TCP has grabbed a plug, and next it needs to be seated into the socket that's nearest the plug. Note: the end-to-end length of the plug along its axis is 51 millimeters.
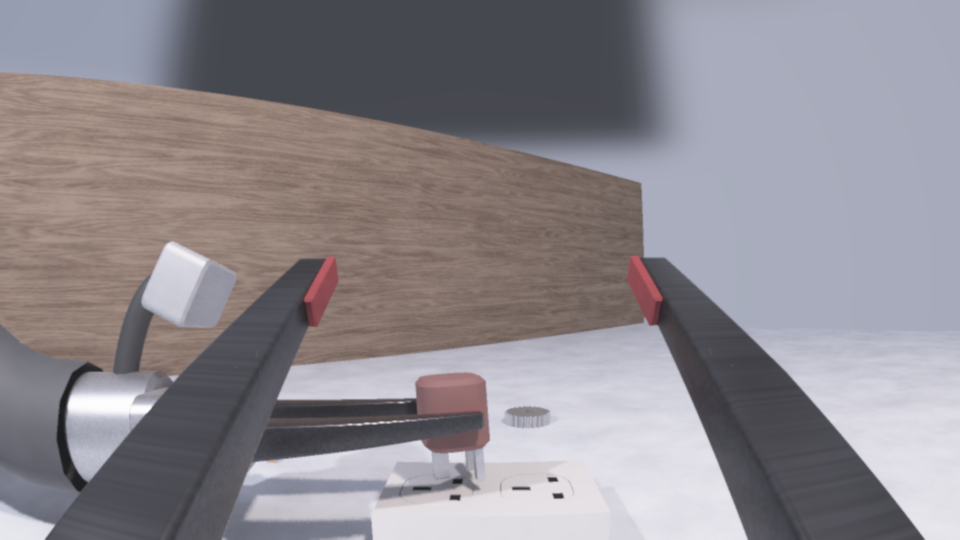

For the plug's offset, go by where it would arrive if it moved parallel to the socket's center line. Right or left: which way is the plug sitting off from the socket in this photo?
right
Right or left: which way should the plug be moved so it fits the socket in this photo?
left
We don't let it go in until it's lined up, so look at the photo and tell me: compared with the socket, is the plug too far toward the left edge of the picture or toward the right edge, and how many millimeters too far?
Toward the right edge, 10.0 mm
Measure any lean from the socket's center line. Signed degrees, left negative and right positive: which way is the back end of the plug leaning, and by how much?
-3°
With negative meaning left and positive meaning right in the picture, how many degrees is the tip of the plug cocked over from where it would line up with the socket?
3°
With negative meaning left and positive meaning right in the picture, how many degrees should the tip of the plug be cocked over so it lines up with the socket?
-3°
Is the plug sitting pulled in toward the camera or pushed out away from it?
Pushed out away from the camera, 4.6 mm.
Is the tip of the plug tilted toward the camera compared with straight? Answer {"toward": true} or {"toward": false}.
{"toward": true}
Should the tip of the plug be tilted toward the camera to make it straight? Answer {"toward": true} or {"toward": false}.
{"toward": false}
